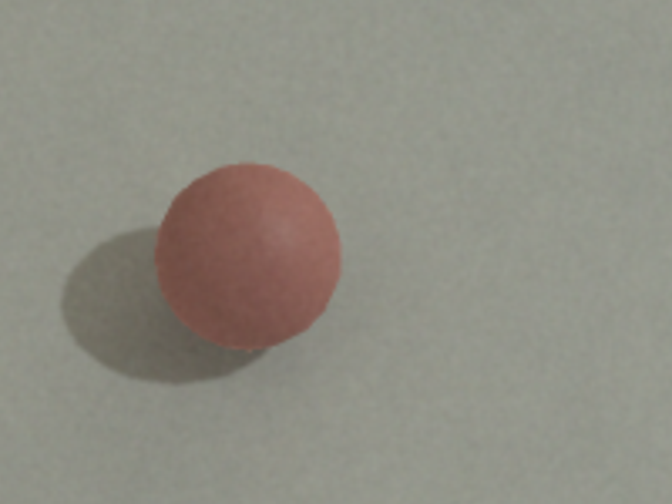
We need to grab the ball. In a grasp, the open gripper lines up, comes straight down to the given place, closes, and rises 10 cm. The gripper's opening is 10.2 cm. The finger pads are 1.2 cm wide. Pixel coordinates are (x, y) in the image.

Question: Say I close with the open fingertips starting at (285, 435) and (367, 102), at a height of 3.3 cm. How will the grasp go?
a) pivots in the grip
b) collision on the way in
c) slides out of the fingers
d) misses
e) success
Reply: c
